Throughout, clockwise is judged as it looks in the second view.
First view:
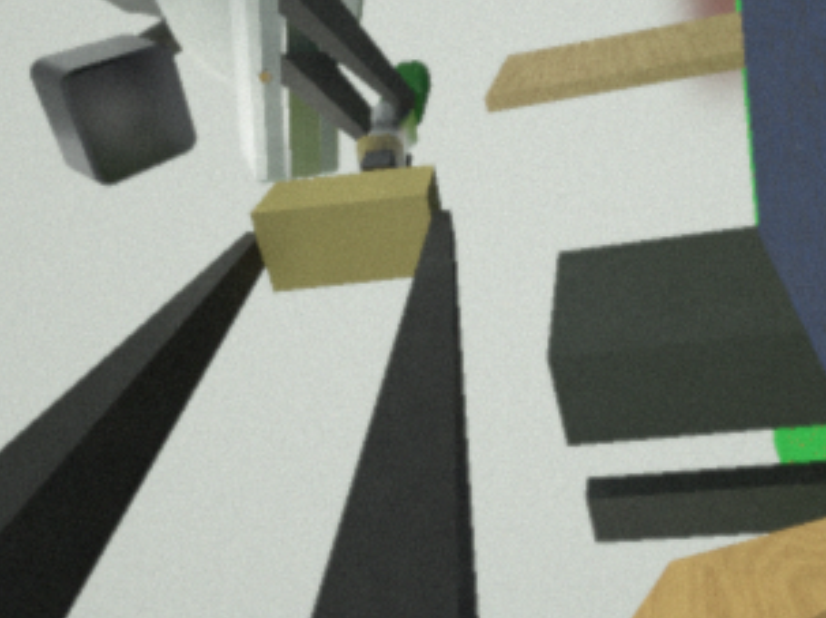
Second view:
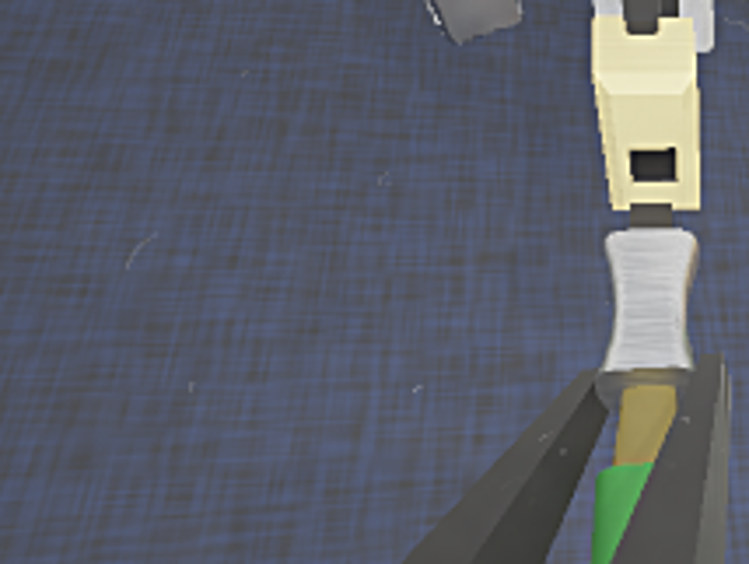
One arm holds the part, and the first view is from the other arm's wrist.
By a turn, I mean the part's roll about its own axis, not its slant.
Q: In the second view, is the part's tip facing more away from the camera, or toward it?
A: away

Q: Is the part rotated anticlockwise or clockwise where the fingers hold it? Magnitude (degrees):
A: 12° clockwise
